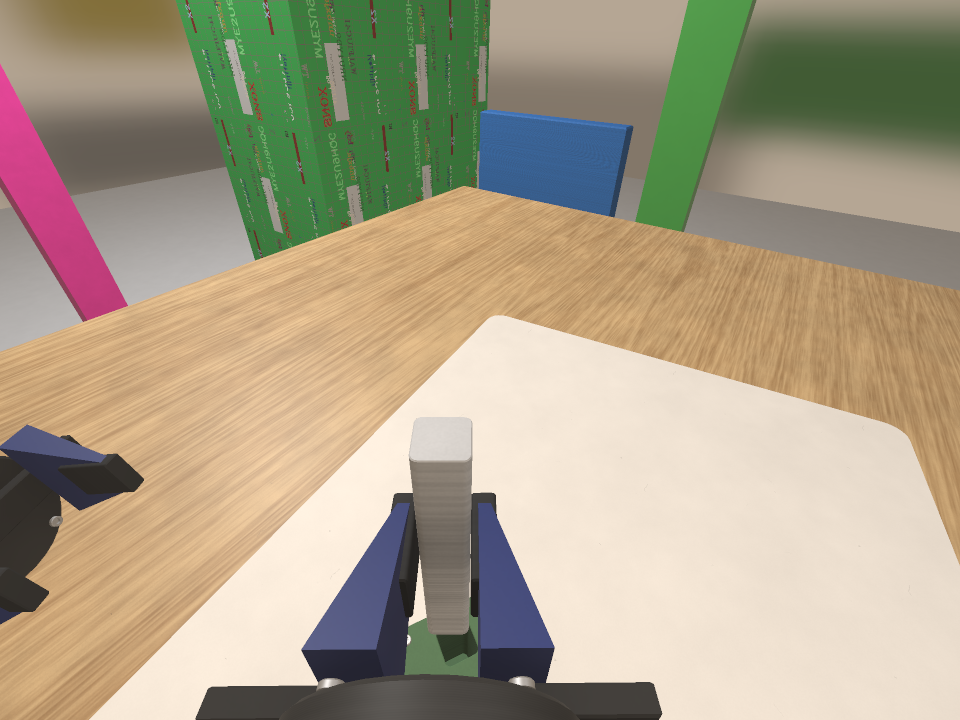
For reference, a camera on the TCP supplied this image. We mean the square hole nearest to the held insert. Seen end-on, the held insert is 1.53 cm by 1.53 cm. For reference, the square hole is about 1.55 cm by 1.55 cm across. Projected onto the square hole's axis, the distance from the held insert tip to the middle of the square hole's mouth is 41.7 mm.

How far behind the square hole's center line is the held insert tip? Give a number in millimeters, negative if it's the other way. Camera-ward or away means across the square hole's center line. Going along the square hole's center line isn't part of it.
-5

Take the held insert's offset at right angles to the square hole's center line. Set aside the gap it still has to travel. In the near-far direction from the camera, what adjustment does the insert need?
Move it farther from the camera.

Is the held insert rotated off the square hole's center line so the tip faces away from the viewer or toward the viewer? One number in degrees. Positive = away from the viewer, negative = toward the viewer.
0

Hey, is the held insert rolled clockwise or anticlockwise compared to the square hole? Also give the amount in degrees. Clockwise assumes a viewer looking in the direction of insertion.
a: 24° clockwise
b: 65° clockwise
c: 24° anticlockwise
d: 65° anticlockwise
a

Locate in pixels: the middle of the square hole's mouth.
(457, 641)

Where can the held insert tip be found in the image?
(449, 612)

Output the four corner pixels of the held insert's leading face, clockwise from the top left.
(430, 592), (469, 592), (468, 634), (427, 634)

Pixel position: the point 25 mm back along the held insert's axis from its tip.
(447, 580)

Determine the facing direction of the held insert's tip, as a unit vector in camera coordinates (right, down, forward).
[-0.02, 0.80, 0.60]

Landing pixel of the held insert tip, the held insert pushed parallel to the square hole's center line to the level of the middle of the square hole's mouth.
(450, 655)
